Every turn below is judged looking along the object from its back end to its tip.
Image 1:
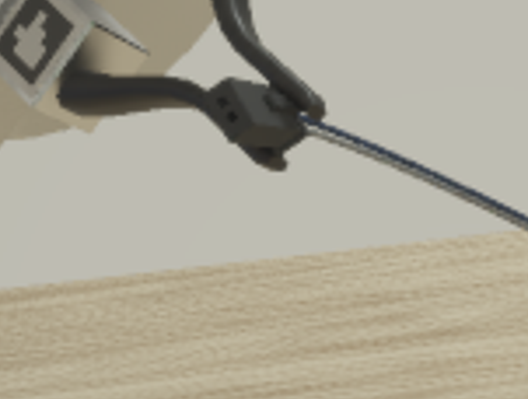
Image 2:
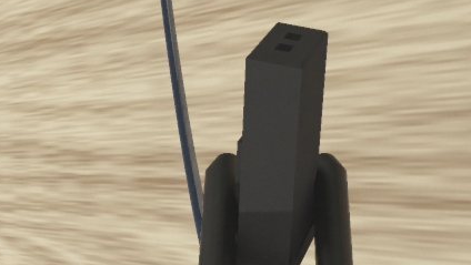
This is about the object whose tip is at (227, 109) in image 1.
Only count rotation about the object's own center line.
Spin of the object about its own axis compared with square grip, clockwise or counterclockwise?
counterclockwise
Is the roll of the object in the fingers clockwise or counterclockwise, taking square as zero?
counterclockwise
